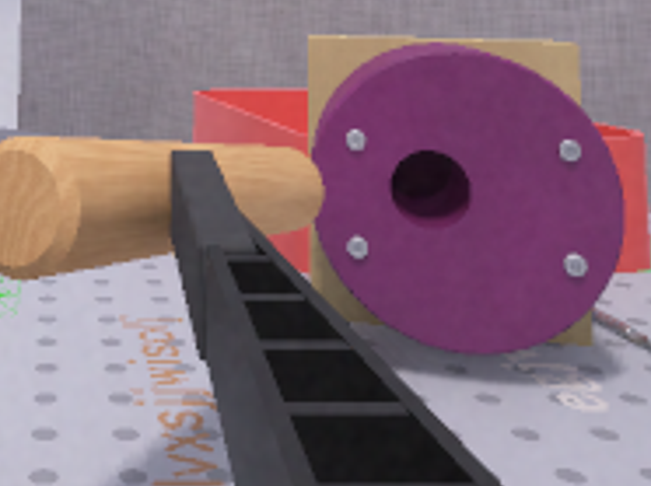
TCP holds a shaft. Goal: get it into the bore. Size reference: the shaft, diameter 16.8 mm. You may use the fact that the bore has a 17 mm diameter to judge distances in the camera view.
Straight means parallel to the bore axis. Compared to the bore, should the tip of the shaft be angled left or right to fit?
Left.

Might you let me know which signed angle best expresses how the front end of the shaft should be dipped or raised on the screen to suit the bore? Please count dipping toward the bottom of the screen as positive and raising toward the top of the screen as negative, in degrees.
-8.4°

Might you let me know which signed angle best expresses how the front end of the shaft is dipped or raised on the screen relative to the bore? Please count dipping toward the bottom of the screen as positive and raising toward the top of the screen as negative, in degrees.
+8.4°

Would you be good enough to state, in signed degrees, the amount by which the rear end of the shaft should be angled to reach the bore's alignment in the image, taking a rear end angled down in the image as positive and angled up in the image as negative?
+8.4°

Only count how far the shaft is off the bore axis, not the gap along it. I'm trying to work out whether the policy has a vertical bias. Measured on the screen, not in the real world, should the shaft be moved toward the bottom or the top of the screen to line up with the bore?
Bottom

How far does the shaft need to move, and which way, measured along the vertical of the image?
2.5 mm toward the bottom

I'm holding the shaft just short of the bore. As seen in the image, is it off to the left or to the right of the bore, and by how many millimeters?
To the left, 30.4 mm

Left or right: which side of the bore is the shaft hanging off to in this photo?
left

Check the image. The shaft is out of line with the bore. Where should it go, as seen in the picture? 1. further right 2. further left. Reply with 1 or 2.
1
